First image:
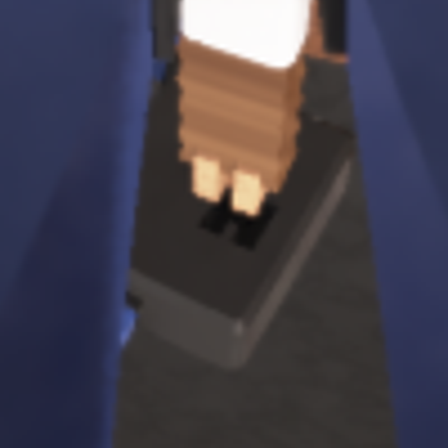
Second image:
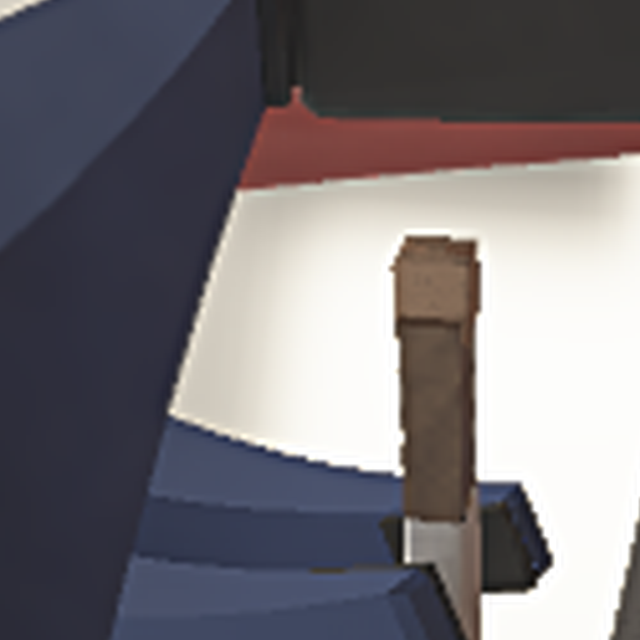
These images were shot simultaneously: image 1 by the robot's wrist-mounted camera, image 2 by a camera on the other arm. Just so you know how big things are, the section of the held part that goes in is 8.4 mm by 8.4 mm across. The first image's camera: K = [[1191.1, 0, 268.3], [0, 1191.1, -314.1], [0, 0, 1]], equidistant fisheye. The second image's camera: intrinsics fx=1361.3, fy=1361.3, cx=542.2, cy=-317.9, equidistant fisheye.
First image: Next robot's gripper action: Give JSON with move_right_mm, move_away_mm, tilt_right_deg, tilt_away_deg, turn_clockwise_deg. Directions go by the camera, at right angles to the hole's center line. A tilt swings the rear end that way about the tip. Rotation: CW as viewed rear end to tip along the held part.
{"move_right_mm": 0.8, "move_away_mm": 7.9, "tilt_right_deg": 2, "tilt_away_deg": -1, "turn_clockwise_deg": 5}
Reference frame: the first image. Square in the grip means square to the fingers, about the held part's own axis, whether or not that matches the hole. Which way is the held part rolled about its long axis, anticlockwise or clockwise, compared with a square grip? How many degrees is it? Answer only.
22 degrees clockwise
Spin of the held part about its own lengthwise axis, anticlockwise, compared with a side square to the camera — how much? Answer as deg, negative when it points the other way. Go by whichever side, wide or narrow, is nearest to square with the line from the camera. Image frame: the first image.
-20
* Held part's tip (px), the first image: (237, 181)
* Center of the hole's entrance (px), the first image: (238, 216)
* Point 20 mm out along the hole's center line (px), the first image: (246, 146)
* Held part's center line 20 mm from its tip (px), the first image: (241, 93)
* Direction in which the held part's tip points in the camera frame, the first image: [-0.04, 0.83, 0.56]
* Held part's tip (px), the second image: (435, 249)
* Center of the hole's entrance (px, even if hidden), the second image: (504, 53)
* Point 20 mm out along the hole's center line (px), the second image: (505, 231)
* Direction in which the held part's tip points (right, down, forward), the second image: [0.00, -1.00, 0.02]
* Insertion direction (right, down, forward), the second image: [0.00, -1.00, -0.01]
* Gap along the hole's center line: 23 mm
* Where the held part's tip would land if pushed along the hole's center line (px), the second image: (431, 47)
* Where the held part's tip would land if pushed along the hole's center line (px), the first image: (228, 260)
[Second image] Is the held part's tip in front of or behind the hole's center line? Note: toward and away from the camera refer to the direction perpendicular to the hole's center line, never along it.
Behind
